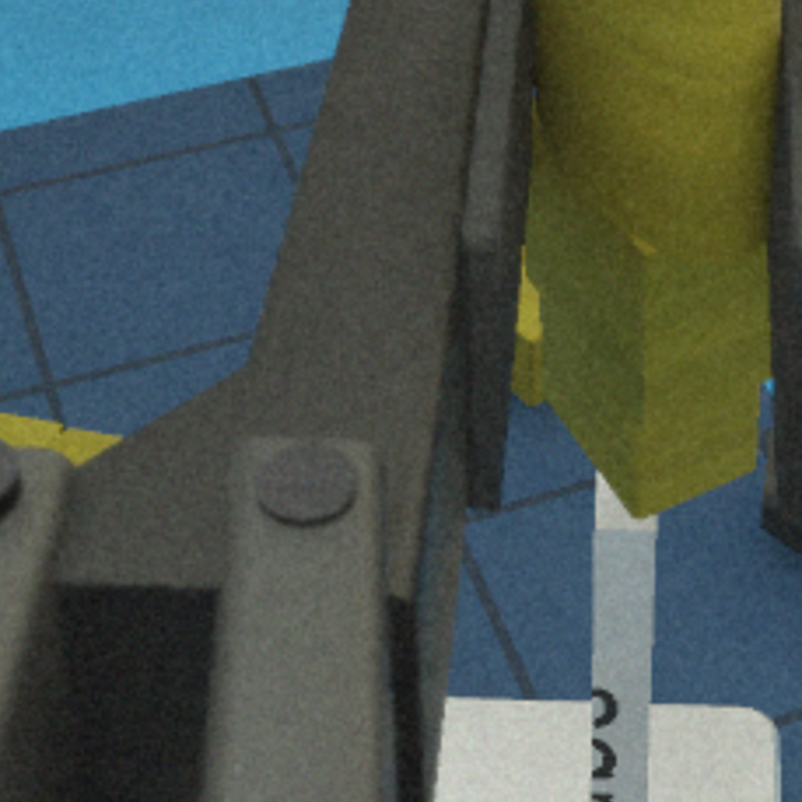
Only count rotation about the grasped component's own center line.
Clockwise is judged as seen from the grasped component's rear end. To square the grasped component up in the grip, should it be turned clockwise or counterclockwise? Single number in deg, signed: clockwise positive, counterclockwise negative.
30.7
